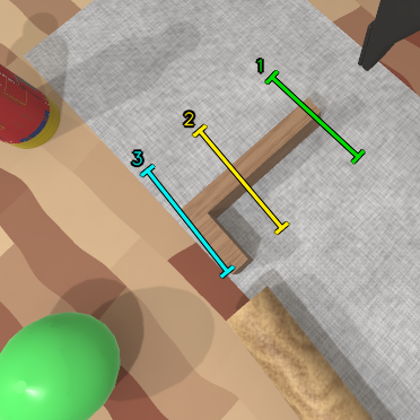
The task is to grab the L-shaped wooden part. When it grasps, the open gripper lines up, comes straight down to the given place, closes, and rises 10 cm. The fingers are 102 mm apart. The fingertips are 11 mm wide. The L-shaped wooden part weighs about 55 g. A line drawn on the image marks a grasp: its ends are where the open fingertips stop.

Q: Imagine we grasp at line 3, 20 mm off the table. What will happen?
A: A finger hits the L-shaped wooden part on the way in.
